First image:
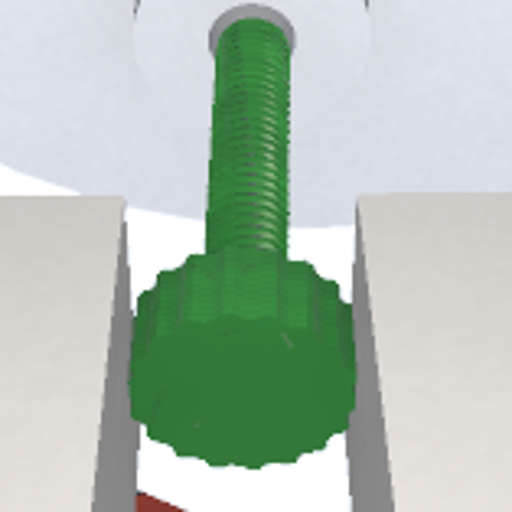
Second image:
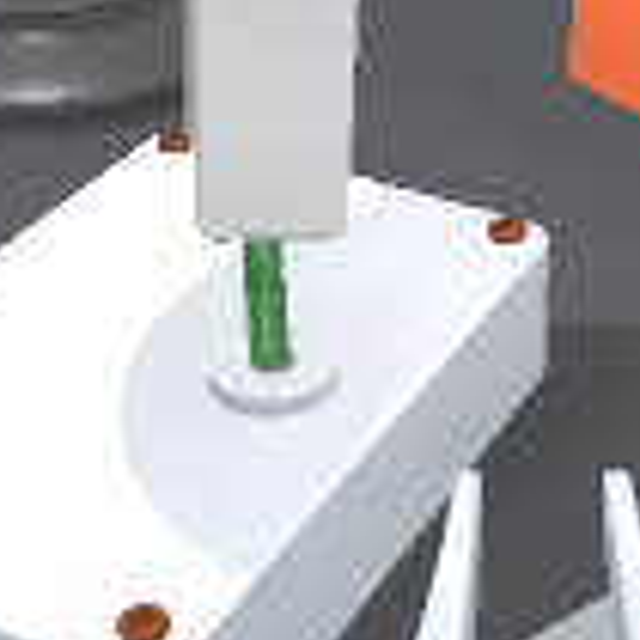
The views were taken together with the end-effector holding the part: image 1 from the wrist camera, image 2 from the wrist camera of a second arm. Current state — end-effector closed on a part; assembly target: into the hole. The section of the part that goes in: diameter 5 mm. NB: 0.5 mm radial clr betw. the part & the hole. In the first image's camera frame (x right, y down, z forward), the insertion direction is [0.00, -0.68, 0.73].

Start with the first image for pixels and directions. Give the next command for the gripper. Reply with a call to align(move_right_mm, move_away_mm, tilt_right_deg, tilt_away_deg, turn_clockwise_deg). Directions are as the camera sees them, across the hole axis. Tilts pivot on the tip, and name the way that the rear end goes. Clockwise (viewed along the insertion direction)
align(-0.1, -0.3, 2, 0, 0)
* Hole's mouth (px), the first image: x=251, y=41
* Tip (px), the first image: x=253, y=47
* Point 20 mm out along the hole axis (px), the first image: x=255, y=241
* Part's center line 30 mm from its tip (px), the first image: x=242, y=380
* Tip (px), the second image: x=270, y=360
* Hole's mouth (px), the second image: x=272, y=361
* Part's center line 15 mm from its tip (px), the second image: x=262, y=255
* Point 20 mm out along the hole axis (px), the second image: x=263, y=221
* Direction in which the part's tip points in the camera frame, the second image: [-0.02, 0.86, 0.52]
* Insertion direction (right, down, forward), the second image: [-0.03, 0.84, 0.54]
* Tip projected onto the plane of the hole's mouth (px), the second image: x=270, y=361
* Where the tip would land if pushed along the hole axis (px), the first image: x=253, y=45
